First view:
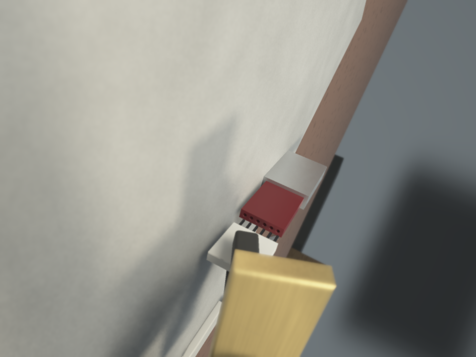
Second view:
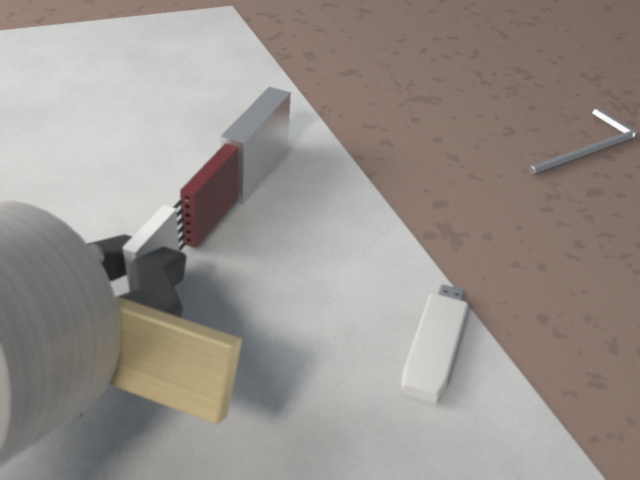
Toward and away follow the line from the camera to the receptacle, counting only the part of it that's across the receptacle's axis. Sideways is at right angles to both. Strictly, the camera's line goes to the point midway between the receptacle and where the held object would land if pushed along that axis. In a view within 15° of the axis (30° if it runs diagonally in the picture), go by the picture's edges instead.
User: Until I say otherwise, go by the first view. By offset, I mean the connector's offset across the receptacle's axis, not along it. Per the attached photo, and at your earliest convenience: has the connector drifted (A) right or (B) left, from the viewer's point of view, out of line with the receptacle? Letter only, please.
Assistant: A

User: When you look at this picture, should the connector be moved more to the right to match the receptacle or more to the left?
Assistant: left

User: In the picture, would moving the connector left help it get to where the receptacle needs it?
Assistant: Yes
